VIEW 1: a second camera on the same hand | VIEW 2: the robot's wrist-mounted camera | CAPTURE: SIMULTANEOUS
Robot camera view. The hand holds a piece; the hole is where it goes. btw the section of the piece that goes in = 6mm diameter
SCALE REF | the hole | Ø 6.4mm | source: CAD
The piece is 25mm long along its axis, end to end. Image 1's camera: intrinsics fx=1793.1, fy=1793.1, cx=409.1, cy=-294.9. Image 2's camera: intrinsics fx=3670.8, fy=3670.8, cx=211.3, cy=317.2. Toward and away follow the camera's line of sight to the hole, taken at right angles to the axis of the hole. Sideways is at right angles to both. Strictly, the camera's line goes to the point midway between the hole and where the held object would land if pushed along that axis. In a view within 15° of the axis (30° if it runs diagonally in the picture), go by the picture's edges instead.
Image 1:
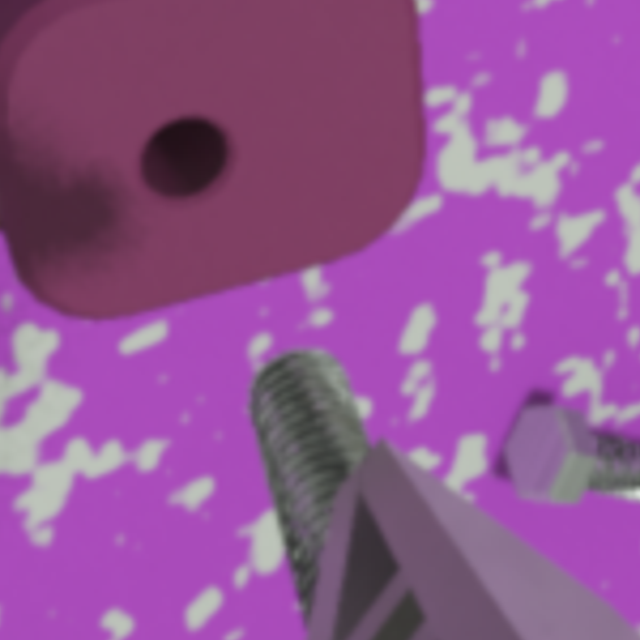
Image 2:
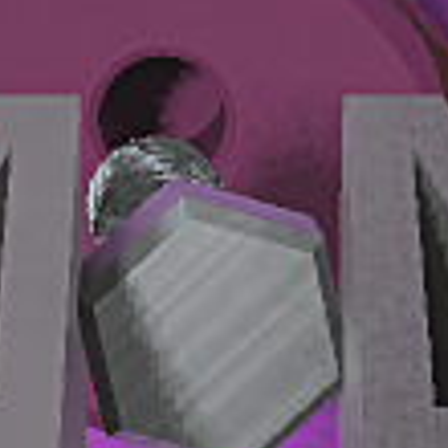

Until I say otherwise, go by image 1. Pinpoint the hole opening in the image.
(186, 161)
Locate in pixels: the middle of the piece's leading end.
(296, 387)
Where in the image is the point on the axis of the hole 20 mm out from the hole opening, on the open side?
(265, 324)
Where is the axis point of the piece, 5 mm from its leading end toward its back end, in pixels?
(314, 447)
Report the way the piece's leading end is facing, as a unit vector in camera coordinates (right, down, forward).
[-0.25, -0.32, 0.91]
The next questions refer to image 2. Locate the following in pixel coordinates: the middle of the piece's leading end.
(154, 201)
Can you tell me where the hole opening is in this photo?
(162, 120)
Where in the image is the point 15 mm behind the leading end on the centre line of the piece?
(189, 279)
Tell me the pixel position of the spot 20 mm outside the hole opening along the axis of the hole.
(156, 180)
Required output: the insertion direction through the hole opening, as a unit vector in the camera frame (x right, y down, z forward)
[0.00, -0.19, 0.98]
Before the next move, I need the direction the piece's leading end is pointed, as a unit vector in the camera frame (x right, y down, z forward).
[-0.10, -0.23, 0.97]
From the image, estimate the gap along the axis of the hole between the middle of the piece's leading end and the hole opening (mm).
26
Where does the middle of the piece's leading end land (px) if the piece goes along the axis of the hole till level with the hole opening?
(162, 120)
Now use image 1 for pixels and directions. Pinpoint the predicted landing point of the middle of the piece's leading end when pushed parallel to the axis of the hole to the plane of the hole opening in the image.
(186, 162)
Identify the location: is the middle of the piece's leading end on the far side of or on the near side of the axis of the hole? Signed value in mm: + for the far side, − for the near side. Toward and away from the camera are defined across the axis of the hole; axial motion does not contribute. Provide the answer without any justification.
0
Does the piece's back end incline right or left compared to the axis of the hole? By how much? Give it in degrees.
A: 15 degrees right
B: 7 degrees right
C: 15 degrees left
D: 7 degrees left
D
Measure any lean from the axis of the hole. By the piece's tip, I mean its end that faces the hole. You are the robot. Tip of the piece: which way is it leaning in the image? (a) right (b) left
a
